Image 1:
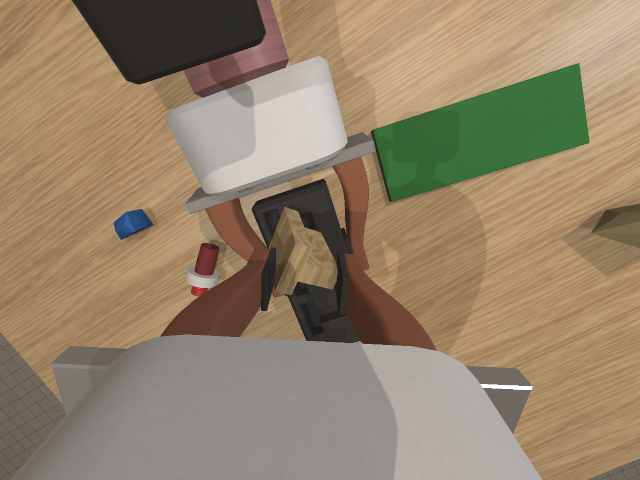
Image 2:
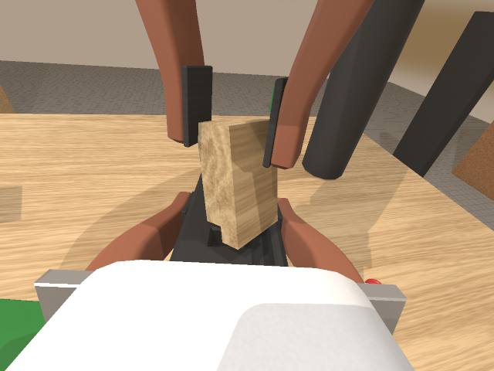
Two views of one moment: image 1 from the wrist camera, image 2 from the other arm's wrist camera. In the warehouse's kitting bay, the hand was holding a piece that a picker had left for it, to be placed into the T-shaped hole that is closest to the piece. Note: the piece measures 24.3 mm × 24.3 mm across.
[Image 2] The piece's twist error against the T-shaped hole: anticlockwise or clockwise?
The twist error is clockwise.
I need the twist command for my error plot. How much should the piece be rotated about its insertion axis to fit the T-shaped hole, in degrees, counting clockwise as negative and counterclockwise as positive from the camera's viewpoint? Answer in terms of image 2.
41°
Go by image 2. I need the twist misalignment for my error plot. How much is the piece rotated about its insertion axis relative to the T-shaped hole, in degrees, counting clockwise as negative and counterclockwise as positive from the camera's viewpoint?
-41°
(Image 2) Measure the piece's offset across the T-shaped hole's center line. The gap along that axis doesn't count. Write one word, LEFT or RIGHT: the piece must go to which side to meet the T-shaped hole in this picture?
RIGHT
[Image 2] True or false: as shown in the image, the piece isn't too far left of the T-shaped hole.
False
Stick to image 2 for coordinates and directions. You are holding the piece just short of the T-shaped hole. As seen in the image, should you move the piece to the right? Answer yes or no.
Yes
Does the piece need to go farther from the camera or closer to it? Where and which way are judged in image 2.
Closer to the camera, by 2.7 mm.
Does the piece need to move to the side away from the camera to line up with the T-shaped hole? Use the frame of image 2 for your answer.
No
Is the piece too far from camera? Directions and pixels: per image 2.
Yes
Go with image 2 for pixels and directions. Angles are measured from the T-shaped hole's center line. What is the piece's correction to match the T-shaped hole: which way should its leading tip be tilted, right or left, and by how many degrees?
Left, 8 degrees
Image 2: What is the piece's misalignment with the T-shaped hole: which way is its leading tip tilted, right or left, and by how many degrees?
Right, 8 degrees
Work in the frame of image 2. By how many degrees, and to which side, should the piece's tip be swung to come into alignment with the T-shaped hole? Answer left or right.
8 degrees, left
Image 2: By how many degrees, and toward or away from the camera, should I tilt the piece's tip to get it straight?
10 degrees, away from the camera.
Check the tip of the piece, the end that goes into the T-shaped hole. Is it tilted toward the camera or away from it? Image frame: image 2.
Toward the camera
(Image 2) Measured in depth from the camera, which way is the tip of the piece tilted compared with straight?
Toward the camera
